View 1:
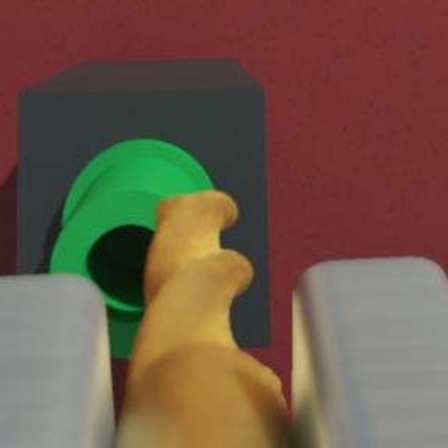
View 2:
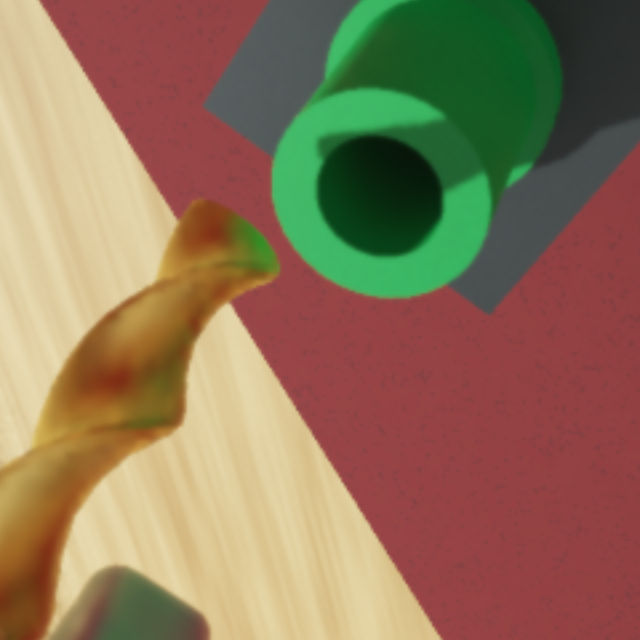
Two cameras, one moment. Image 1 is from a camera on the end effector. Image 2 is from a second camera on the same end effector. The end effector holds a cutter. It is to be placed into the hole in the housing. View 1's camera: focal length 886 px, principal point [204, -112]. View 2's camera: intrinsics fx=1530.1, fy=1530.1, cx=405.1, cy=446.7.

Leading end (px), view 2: [235, 239]
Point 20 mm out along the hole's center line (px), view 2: [316, 306]
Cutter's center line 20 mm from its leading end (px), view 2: [151, 355]
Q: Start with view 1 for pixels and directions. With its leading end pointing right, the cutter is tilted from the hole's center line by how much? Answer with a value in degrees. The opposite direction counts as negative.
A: 0.0
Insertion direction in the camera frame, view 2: [0.22, -0.54, 0.81]
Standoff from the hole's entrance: 6.2 mm
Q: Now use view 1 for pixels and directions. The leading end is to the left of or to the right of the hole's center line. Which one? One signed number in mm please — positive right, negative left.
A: 7.8
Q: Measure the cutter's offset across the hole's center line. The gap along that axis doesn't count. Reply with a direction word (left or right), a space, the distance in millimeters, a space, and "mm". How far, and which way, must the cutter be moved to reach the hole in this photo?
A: left 7.8 mm
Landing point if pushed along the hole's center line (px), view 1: [195, 202]
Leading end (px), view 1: [195, 213]
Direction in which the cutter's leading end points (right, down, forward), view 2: [0.22, -0.54, 0.81]
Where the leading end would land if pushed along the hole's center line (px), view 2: [257, 208]
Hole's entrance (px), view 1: [130, 273]
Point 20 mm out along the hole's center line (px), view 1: [117, 332]
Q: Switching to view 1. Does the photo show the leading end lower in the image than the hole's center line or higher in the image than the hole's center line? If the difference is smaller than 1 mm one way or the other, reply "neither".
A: Higher
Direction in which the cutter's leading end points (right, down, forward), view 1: [-0.02, 0.14, 0.99]
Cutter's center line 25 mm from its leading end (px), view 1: [198, 278]
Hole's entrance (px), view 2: [379, 197]
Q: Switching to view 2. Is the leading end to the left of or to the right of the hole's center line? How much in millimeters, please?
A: Left, 11.1 mm
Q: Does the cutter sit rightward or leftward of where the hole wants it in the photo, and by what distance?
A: Leftward, 11.1 mm
